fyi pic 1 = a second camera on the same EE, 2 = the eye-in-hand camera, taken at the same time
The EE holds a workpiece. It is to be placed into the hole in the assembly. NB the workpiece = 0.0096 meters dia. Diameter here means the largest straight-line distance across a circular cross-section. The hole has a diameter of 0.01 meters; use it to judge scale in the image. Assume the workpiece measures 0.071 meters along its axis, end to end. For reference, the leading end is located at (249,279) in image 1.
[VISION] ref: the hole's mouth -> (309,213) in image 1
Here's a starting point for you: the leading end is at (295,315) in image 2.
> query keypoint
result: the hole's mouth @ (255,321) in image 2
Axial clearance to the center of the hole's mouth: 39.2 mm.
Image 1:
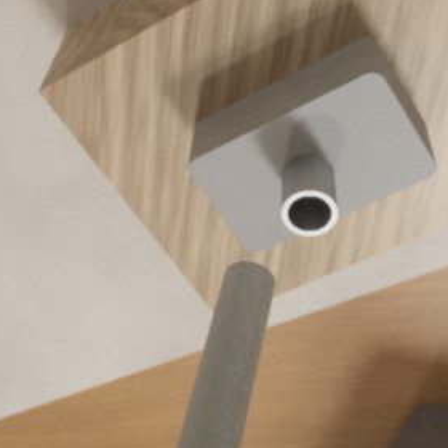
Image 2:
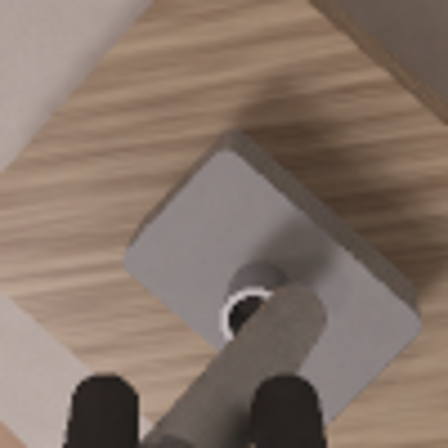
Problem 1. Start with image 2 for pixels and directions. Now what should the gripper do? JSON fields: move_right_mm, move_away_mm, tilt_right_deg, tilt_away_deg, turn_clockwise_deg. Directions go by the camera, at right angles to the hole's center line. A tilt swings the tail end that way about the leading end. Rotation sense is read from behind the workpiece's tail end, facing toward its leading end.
{"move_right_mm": -6.3, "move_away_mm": 16.6, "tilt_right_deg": 9, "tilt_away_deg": 5, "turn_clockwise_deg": 0}
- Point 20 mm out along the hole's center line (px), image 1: (311,269)
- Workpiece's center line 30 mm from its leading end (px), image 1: (217,411)
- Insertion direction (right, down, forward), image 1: [0.12, -0.53, 0.84]
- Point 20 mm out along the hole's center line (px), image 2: (247,363)
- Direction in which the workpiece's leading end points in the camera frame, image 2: [0.26, -0.04, 0.96]
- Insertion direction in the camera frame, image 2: [0.12, -0.15, 0.98]
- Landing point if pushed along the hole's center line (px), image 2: (302,240)
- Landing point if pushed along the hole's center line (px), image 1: (255,165)
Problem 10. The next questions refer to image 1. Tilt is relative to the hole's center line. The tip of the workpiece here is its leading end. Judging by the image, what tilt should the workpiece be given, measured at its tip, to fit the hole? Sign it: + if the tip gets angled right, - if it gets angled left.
-8.4°
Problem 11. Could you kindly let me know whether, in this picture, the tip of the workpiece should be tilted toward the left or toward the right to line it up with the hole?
The tip should be tilted toward the left.
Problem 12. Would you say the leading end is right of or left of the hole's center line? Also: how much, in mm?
Left, 12.1 mm
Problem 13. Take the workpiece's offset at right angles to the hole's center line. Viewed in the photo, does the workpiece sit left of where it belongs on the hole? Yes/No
Yes
